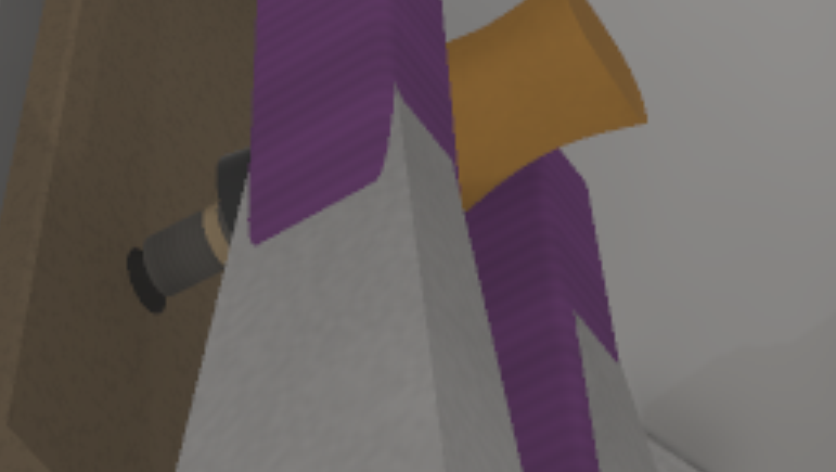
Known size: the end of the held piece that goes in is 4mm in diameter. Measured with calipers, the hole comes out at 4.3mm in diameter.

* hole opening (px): (146, 280)
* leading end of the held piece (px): (158, 267)
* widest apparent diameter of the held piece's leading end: 64 px
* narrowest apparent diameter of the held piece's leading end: 25 px
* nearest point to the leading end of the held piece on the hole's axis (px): (168, 269)
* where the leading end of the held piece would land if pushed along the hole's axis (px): (136, 278)
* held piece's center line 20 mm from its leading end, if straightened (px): (416, 133)
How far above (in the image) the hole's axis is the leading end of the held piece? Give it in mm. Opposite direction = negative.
+0.4
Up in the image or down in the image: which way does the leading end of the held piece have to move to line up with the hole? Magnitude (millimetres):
0.4 mm down
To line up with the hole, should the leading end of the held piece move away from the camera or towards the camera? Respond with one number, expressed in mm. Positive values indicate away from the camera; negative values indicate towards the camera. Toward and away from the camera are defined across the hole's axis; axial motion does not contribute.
+1.2
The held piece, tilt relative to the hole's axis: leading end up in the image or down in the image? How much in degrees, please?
1° up
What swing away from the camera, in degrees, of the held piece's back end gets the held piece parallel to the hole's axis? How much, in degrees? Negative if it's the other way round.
-2
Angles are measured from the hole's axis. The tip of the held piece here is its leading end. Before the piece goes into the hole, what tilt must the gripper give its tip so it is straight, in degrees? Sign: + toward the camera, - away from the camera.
-2°
